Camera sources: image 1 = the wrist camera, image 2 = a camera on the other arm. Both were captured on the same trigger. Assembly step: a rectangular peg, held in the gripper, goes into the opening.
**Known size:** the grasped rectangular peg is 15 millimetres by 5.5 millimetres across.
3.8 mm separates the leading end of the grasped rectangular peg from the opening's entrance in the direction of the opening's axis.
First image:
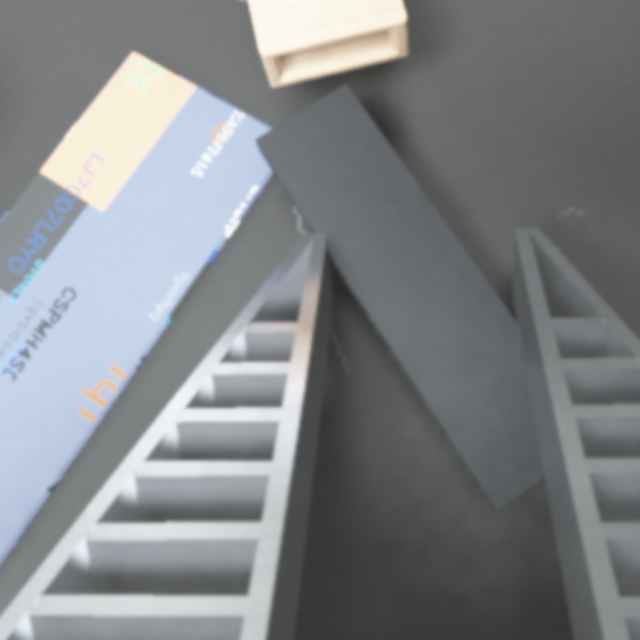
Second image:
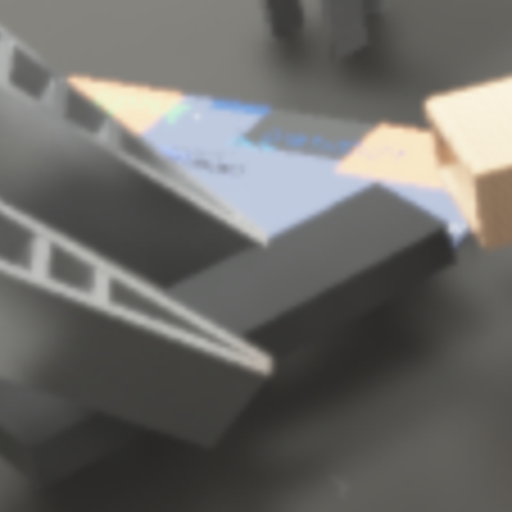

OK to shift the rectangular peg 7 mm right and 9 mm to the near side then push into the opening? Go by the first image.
No. Tilt the rectangular peg's tail end 20° left and 3° to the near side, pivoting on its tip. Then make that move, and push it straight in.
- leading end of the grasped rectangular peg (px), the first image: (302, 118)
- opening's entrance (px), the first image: (337, 55)
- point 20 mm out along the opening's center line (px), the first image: (371, 189)
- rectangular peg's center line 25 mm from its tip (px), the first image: (400, 262)
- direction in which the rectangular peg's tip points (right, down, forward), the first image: [-0.54, -0.77, 0.34]
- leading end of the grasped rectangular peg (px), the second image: (416, 221)
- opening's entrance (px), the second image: (454, 174)
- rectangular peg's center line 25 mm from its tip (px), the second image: (242, 314)
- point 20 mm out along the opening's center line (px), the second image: (288, 217)
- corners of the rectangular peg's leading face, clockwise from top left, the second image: (376, 181), (449, 223), (457, 262), (384, 219)
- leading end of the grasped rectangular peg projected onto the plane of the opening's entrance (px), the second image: (447, 213)
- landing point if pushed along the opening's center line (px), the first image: (297, 95)
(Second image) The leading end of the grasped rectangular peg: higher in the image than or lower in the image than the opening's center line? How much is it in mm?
4 mm lower
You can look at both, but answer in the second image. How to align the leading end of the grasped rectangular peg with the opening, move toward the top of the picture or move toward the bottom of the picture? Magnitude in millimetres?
4 mm up
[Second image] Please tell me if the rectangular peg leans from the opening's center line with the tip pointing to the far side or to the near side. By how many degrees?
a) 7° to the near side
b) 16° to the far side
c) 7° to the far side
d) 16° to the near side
b
